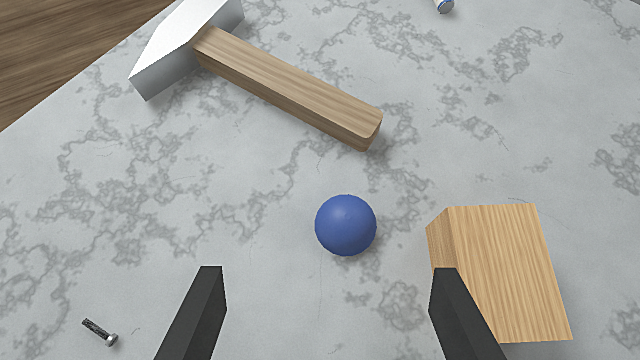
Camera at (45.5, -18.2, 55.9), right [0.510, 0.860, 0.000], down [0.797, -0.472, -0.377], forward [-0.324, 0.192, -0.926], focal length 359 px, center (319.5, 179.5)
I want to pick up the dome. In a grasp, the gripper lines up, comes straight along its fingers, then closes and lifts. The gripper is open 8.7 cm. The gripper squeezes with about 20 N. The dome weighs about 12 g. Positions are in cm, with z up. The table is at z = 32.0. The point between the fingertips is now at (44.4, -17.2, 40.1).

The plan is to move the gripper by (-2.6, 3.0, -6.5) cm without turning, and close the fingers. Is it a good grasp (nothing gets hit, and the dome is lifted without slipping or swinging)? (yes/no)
no
